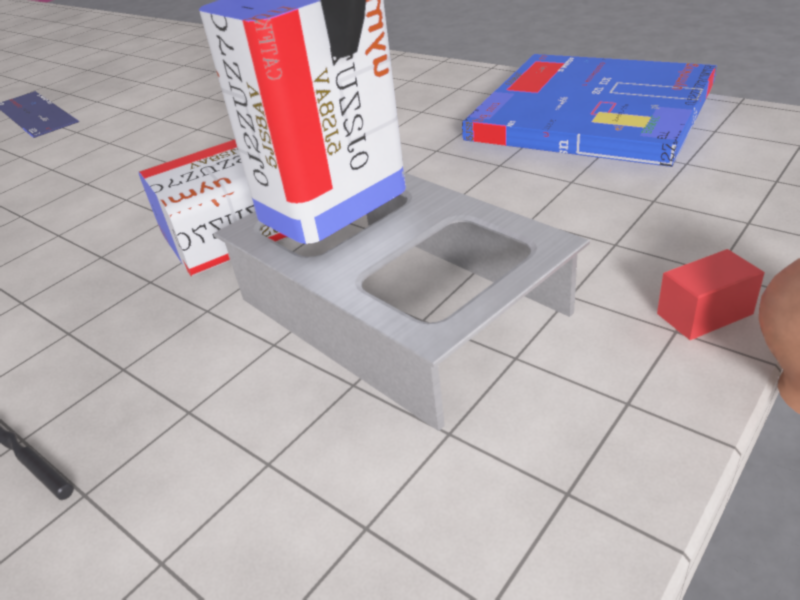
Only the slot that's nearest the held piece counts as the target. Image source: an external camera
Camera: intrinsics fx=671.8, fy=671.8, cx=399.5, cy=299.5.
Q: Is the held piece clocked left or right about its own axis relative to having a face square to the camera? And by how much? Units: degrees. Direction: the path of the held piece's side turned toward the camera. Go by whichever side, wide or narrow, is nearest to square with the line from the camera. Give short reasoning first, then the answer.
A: Across its bottom, its midline runs from (278, 231) to (381, 175)
Square to the camera, that would run from (265, 214) to (398, 189)
So it's rolled about 35° right
Answer: Right, 35°
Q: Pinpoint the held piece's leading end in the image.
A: (332, 201)
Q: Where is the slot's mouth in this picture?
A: (333, 211)
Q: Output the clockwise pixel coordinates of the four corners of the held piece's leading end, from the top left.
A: (250, 217), (352, 163), (412, 187), (308, 247)
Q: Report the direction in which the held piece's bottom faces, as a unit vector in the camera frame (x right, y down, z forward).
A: [0.11, 0.79, 0.61]
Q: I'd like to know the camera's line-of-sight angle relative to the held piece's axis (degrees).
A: 62°
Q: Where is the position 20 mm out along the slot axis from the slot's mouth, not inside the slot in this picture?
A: (324, 167)
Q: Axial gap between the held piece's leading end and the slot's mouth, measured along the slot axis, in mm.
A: 4.6 mm
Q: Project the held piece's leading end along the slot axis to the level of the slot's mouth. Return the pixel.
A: (334, 211)
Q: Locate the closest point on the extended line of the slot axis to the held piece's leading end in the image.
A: (331, 201)
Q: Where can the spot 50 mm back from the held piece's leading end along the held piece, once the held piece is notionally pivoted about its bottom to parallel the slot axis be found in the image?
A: (308, 79)
